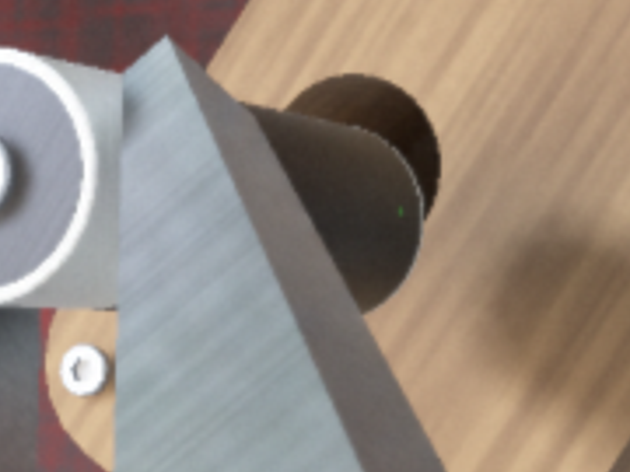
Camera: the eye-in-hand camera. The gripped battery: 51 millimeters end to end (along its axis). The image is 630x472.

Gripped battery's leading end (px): (334,222)
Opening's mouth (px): (350,168)
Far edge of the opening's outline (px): (265,148)
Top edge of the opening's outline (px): (371,75)
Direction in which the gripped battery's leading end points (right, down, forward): [0.42, 0.17, 0.89]
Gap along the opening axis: 1.5 cm
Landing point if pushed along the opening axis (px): (405,237)
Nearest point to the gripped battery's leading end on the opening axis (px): (277,149)
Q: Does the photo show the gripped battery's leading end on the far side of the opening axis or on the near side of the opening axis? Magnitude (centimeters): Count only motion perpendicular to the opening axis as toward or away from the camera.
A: 0.6 cm to the near side
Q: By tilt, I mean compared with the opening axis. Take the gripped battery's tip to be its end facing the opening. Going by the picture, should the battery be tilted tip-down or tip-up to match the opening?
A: tip-down
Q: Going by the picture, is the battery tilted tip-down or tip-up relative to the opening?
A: tip-up
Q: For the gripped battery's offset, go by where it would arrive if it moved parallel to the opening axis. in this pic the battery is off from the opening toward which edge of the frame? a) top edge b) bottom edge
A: b
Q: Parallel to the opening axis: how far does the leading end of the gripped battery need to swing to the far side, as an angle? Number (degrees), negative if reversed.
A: 1.4
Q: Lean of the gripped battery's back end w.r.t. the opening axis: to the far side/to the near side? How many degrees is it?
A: 1.4° to the far side
